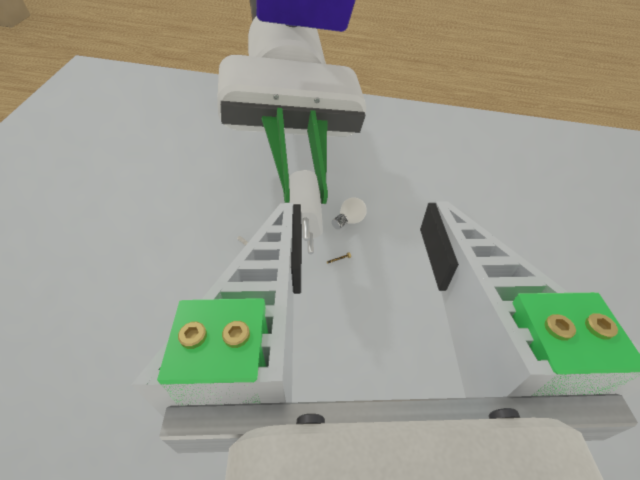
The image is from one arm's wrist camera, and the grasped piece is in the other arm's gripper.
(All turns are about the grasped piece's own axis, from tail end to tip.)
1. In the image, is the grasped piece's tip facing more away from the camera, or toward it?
toward
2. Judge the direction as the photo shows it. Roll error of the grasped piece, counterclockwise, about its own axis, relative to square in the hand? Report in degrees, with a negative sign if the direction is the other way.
18
